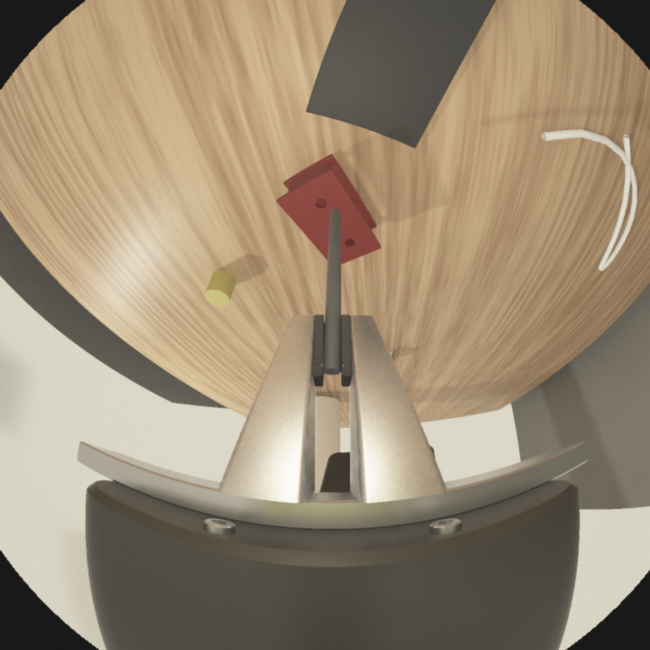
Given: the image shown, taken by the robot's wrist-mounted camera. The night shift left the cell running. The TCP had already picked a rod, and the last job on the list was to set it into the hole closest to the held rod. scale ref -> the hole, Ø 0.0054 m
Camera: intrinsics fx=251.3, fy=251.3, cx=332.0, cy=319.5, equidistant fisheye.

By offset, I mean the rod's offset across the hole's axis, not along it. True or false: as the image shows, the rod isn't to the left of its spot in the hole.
True
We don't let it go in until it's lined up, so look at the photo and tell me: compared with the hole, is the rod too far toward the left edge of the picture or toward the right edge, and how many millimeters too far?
Toward the right edge, 6.4 mm
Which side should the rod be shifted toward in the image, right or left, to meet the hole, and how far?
Left, 6.4 mm
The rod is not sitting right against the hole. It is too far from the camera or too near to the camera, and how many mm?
Too near to the camera, by 5.5 mm.
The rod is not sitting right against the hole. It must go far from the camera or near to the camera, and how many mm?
Far from the camera, by 5.5 mm.
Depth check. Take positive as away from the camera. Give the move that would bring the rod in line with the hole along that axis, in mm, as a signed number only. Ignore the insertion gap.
+5.5
